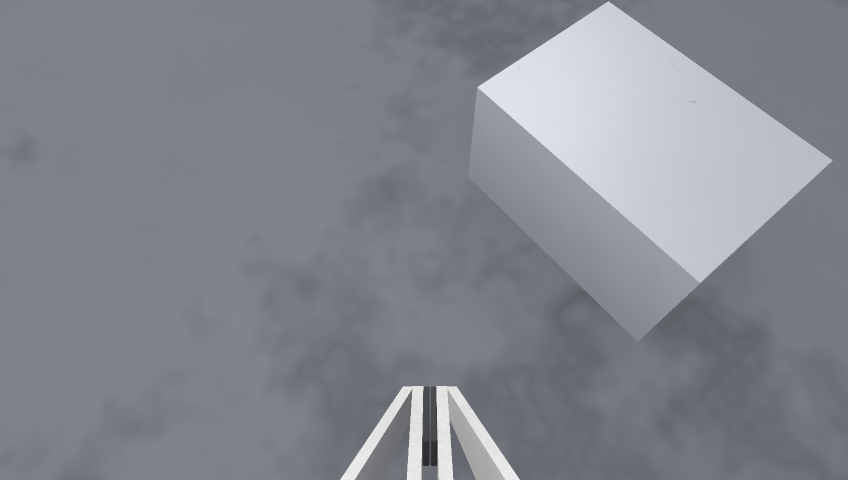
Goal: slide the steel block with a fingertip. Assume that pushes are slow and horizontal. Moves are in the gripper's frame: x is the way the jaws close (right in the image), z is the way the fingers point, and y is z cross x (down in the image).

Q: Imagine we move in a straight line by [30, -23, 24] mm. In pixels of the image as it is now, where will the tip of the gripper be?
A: [579, 227]

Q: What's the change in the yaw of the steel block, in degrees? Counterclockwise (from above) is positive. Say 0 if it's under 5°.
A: 0
